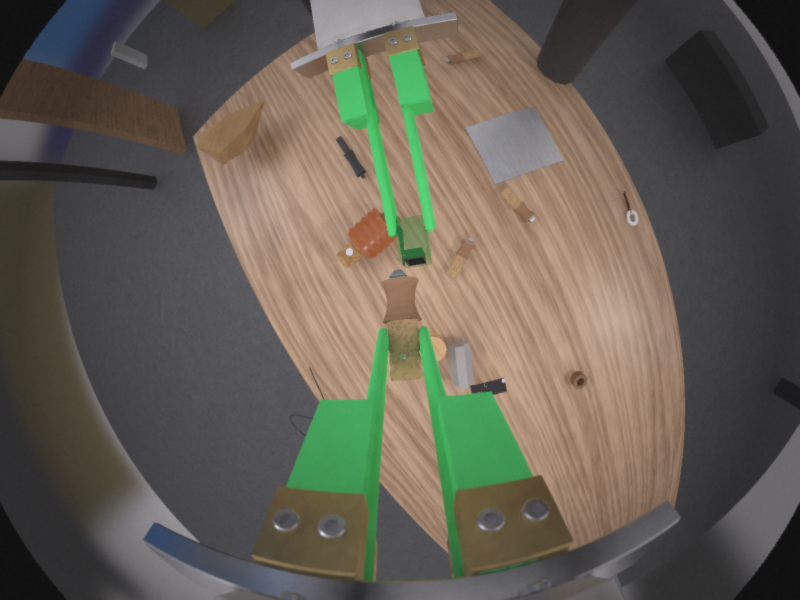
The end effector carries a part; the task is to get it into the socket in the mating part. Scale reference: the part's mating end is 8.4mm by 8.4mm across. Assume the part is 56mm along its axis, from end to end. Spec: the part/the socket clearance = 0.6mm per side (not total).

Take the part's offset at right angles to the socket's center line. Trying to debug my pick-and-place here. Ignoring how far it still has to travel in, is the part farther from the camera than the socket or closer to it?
Closer

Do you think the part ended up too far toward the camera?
Yes

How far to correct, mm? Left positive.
-9.3 mm

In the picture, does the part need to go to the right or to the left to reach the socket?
It needs to go to the right.

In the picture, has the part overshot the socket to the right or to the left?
It has overshot to the left.
